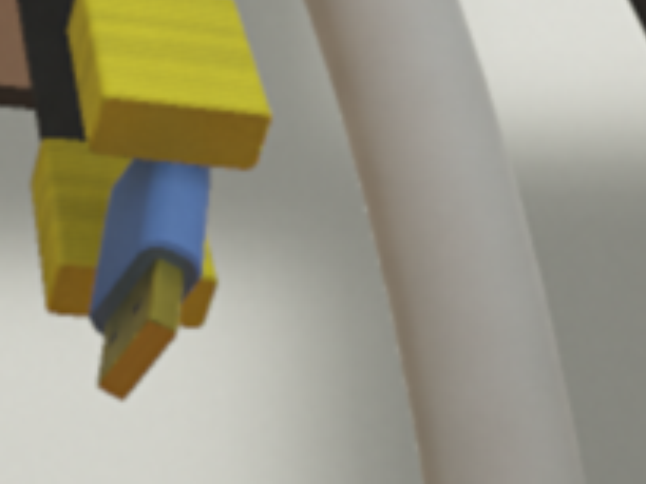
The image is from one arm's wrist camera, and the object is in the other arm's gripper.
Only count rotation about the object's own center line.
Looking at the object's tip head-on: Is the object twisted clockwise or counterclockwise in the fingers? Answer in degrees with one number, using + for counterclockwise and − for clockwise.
-15.9
